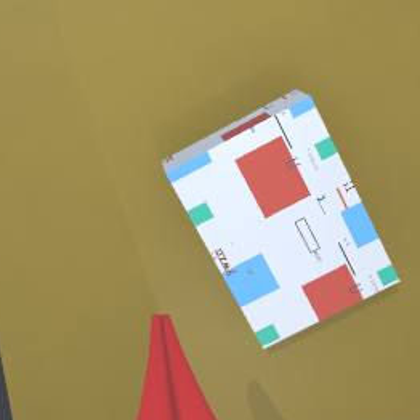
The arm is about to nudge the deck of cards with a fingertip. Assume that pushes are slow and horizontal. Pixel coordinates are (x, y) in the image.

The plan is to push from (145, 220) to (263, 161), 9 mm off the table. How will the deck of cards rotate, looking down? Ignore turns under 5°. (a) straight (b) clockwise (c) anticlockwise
b
